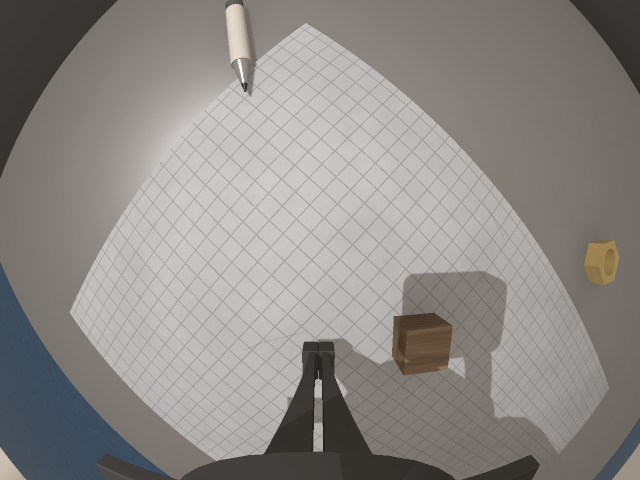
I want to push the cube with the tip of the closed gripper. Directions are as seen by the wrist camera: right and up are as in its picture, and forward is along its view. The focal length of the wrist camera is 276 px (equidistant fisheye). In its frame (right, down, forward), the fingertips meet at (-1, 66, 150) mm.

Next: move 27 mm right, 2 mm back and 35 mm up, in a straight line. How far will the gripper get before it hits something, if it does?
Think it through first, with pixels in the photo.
Path of the gripper's tip: (318, 355) to (367, 297)
Height above the table: 23 mm to 24 mm
Nothing is in the way.
Answer: All the way

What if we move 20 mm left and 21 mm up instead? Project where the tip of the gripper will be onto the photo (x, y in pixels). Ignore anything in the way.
(283, 320)

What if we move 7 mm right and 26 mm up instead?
(330, 312)
